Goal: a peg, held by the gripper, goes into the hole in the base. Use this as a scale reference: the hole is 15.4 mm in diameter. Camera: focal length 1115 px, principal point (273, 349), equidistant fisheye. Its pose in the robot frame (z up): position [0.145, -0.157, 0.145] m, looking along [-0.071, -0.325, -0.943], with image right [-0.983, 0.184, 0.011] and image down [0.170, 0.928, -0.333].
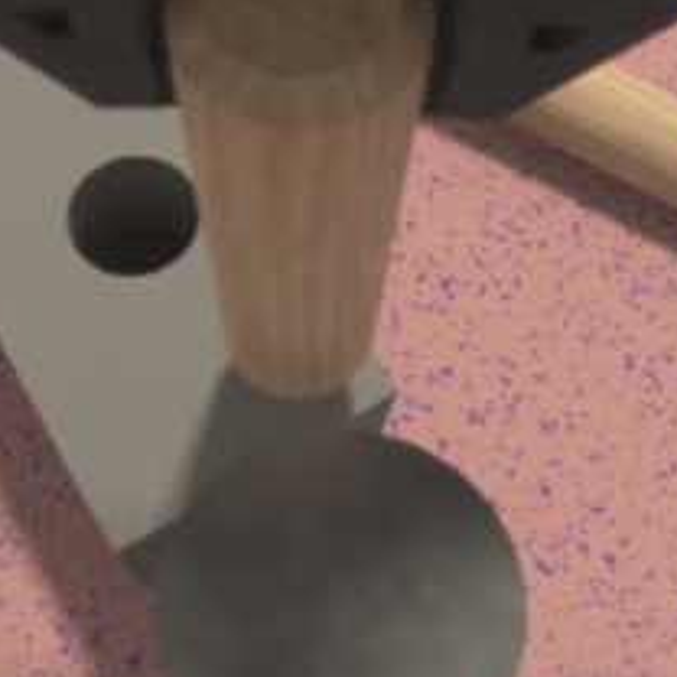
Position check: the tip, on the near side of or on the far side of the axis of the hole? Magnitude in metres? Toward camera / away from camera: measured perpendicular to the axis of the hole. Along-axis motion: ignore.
0.019 m to the near side

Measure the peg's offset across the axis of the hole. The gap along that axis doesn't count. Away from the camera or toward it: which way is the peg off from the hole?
toward

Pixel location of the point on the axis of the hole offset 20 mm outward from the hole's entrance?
(112, 123)

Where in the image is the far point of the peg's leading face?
(292, 281)

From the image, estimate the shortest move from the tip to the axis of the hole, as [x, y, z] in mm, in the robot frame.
[14.8, -20.3, 0.0]

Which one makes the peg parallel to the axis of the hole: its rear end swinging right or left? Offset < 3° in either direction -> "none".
none

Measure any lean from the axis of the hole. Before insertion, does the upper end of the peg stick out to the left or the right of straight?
left

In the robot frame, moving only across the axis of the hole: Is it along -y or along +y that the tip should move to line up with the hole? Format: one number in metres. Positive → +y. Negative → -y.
-0.020

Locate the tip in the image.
(298, 331)

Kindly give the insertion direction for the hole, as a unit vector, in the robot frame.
[0.00, 0.00, -1.00]

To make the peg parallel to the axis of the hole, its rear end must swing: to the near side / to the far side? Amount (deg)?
1.3° to the far side

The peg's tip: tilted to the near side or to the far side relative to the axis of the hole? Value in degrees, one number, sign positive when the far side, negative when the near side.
1.3

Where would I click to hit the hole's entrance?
(133, 214)

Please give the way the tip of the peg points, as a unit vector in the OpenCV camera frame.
[0.02, 0.31, 0.95]

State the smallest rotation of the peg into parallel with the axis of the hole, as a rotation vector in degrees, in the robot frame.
[1, -2, 0]

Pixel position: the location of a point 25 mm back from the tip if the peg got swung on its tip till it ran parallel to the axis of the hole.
(309, 221)

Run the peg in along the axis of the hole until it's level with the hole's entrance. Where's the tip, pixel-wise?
(296, 359)
